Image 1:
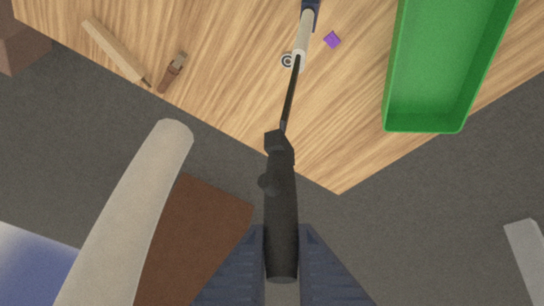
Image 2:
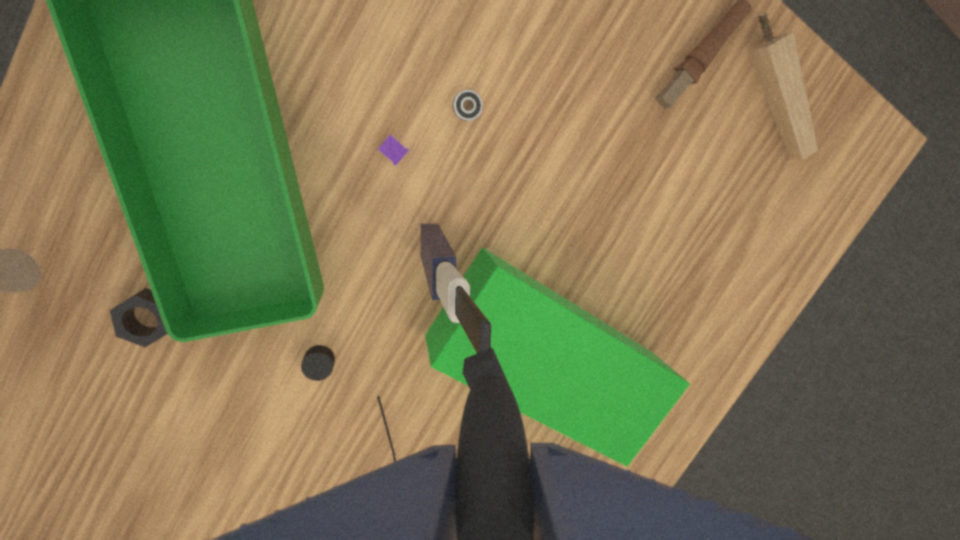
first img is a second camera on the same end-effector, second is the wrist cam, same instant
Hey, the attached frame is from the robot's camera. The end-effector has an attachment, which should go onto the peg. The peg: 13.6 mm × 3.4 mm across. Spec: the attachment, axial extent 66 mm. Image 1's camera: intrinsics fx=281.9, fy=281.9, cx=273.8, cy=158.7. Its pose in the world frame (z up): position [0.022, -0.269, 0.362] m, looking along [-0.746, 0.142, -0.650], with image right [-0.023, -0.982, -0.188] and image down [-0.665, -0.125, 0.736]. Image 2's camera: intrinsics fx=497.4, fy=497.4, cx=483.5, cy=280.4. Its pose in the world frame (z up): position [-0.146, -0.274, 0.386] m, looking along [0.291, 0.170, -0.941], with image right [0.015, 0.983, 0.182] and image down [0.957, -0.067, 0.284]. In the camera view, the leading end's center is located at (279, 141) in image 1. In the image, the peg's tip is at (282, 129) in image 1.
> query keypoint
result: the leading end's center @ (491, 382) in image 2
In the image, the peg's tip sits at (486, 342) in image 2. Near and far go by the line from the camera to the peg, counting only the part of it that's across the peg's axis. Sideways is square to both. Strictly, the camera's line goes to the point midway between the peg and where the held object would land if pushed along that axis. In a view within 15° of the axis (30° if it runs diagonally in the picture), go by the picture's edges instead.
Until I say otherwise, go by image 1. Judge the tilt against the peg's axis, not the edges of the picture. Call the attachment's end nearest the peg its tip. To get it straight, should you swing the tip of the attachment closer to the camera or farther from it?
closer
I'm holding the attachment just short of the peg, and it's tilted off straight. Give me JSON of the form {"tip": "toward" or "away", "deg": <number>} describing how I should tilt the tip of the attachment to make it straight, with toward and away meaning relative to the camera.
{"tip": "toward", "deg": 2}
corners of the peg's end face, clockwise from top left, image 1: (280, 122), (283, 122), (283, 136), (280, 136)
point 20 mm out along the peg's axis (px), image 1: (275, 158)
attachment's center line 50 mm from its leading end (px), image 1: (281, 238)
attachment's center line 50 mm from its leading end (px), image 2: (493, 486)
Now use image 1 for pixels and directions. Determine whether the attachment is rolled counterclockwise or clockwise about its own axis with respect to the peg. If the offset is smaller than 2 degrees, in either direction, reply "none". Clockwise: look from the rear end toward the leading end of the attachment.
counterclockwise
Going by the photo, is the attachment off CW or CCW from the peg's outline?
It's off 24° CCW.
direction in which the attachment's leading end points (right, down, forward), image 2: [0.00, -0.18, 0.98]
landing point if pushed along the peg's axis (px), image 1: (284, 121)
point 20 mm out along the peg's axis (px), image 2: (500, 364)
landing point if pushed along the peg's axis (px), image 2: (482, 365)
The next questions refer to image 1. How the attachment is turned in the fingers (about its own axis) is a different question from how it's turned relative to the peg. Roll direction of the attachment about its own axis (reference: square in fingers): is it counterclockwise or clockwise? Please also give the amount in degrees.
counterclockwise, 22 degrees
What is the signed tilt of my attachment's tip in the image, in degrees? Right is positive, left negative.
-11°
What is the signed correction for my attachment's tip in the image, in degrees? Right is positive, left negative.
11°
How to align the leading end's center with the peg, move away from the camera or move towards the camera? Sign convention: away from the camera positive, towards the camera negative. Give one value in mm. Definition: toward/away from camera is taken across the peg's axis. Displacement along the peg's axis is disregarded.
7.4
